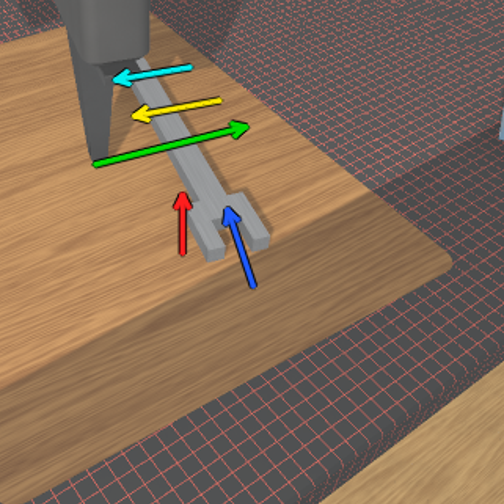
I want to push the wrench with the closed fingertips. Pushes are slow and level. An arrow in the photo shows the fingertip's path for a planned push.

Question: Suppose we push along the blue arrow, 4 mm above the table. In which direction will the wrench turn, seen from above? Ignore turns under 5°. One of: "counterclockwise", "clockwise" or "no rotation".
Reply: no rotation
